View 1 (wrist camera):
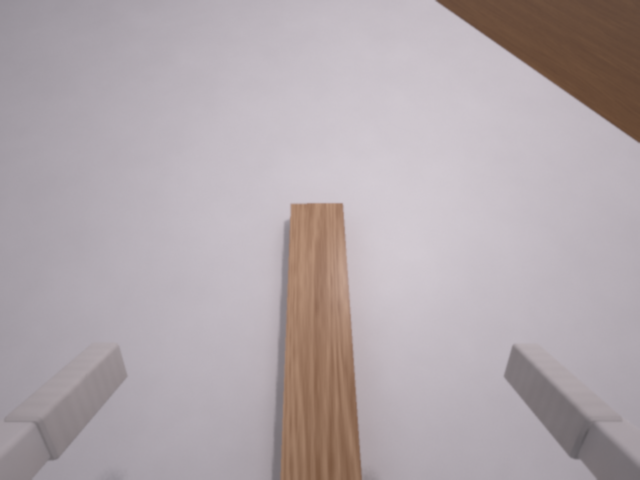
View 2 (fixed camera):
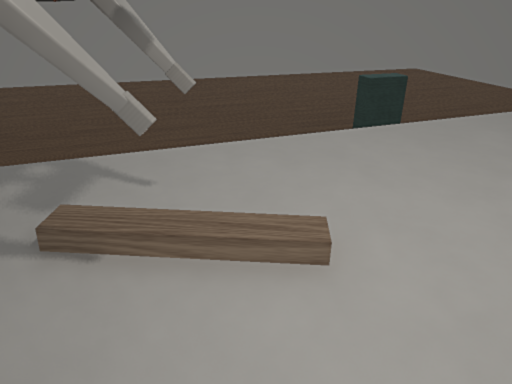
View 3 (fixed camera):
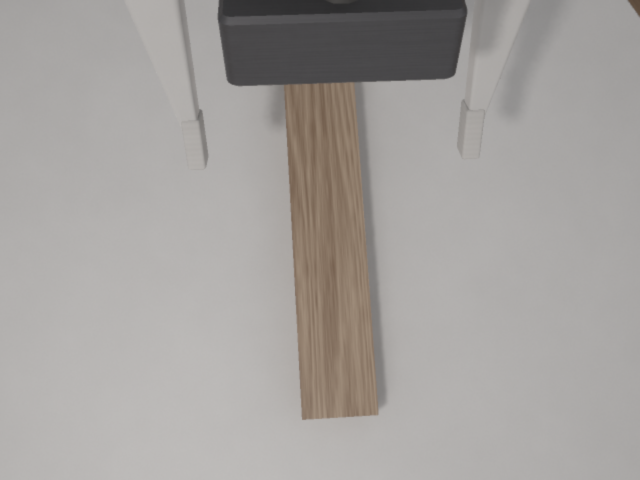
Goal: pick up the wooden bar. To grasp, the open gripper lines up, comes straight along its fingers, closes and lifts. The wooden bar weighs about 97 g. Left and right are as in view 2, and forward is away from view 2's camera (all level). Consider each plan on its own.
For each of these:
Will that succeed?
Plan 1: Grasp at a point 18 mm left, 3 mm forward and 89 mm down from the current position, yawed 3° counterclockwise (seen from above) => Yes.
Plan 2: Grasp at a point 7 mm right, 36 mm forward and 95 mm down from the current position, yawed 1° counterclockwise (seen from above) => No.
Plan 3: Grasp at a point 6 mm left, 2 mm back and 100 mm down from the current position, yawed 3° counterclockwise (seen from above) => Yes.
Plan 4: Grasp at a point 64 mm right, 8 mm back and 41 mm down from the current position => No.
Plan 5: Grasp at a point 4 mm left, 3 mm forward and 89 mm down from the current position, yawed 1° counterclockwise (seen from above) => Yes.
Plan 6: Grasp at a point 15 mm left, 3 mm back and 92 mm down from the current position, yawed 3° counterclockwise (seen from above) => Yes.
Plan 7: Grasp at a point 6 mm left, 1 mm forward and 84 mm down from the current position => No.
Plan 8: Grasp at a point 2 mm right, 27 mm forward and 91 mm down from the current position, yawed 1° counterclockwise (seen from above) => Yes.
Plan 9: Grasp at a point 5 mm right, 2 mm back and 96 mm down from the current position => Yes.
